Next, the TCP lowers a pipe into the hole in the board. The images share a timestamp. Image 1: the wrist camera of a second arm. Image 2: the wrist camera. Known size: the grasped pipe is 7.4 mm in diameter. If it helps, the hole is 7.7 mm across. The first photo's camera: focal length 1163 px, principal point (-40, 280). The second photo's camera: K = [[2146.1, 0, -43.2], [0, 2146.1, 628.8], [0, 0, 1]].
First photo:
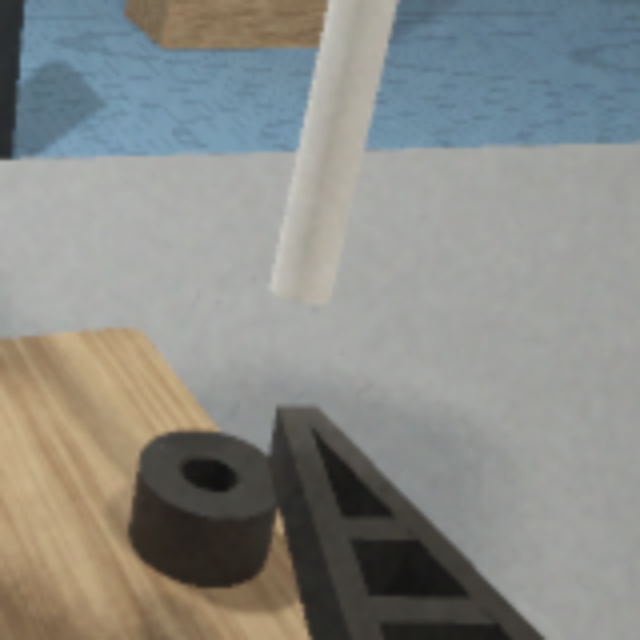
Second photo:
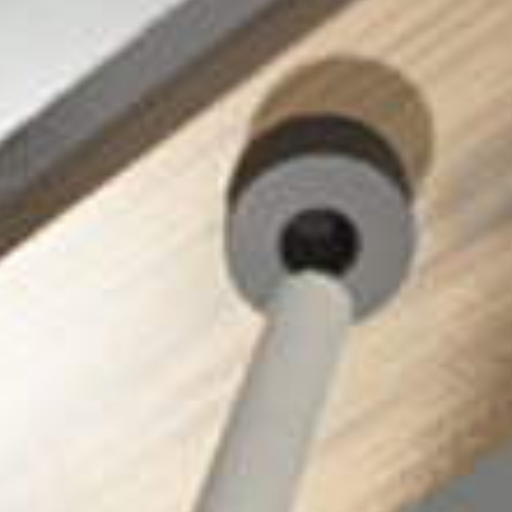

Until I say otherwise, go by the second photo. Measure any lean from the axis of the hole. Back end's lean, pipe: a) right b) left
b

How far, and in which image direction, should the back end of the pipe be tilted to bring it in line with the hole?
10° to the right

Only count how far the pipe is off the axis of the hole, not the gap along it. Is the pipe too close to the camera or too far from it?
Too close
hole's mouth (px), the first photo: (210, 471)
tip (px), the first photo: (299, 293)
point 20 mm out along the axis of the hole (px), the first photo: (234, 348)
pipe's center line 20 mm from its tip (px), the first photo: (333, 138)
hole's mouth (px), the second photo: (319, 245)
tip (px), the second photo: (311, 310)
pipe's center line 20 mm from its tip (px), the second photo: (275, 412)
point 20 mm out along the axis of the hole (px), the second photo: (323, 330)
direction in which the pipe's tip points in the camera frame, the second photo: [0.28, -0.55, 0.78]
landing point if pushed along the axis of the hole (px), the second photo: (306, 187)
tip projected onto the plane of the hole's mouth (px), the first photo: (259, 477)
